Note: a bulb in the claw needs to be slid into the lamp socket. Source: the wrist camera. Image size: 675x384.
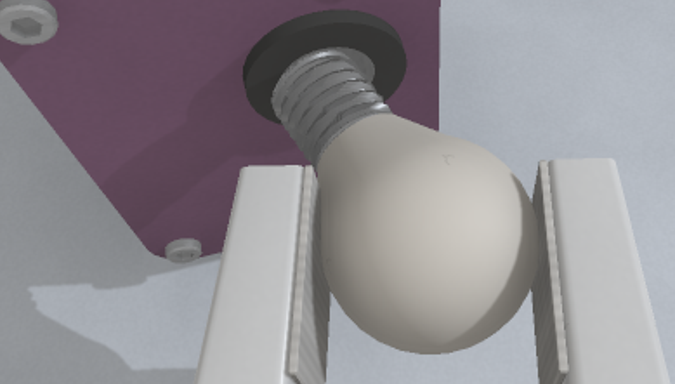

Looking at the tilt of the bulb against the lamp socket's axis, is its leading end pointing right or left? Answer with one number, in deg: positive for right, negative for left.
-19
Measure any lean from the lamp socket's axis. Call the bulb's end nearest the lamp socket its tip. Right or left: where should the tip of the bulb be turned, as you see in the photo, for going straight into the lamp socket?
right
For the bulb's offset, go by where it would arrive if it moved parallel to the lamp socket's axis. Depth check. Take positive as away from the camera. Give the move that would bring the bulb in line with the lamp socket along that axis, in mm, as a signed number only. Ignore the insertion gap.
+2.4
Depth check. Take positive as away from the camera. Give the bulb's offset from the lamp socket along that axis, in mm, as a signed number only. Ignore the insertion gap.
-2.4
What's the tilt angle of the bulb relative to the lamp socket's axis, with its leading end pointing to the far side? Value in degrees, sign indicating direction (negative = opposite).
0
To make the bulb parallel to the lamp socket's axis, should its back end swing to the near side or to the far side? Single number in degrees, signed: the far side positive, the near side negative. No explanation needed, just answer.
0
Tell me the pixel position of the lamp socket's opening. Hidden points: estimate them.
x=327, y=79
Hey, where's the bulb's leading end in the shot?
x=311, y=83
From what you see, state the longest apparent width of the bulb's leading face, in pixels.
91
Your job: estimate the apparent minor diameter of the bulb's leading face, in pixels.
54
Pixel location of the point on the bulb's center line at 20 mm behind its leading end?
x=398, y=200
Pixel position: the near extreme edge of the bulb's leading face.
x=304, y=55
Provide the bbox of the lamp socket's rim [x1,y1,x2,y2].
[279, 47, 374, 109]
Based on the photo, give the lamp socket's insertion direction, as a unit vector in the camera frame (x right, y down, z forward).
[-0.25, -0.83, 0.50]
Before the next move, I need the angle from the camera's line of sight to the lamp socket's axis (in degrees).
53
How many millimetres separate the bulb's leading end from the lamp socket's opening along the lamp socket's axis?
1.9 mm
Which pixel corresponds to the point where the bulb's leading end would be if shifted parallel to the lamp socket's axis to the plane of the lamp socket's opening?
x=308, y=72
